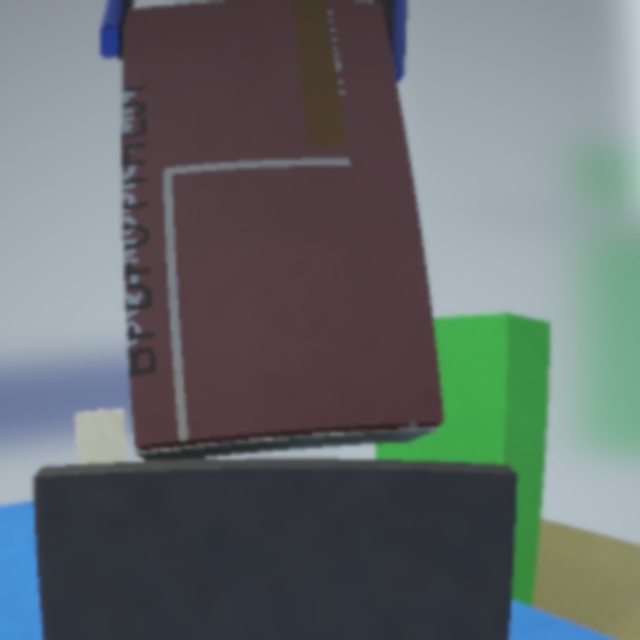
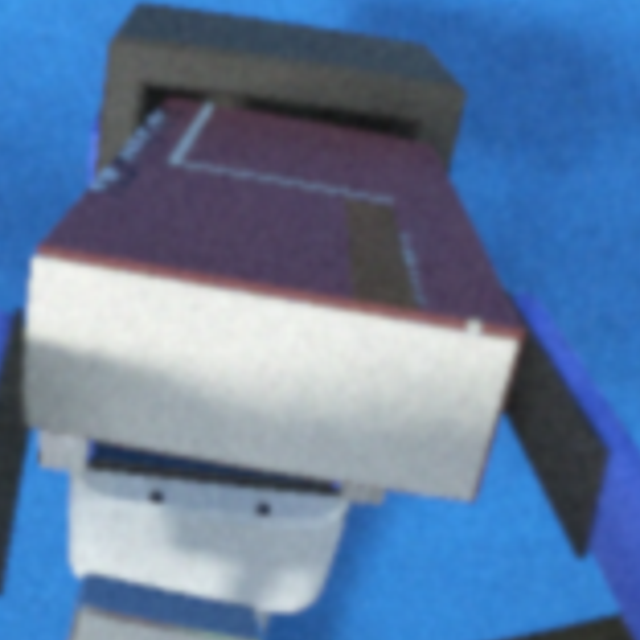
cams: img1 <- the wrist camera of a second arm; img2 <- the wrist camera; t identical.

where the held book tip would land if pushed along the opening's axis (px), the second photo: (291, 167)
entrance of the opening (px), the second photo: (272, 162)
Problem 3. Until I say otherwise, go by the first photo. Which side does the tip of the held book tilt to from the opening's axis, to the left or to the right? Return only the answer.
right
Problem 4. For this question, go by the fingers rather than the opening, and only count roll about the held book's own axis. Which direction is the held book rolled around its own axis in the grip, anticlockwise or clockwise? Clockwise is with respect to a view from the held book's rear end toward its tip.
clockwise
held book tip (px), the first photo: (288, 445)
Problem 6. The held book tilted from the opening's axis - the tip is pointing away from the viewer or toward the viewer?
toward
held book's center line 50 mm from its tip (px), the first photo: (267, 209)
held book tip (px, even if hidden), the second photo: (291, 172)
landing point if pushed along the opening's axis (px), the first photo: (288, 461)
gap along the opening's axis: 3 mm
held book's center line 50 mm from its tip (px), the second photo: (282, 244)
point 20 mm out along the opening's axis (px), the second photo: (274, 193)
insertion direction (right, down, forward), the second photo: [-0.09, -0.43, 0.90]
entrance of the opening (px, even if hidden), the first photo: (266, 462)
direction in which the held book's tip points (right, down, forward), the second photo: [-0.02, -0.35, 0.94]
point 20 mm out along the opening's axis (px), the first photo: (266, 359)
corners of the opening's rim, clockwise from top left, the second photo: (143, 85), (418, 124), (394, 237), (129, 202)
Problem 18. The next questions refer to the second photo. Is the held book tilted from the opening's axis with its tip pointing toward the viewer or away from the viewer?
away
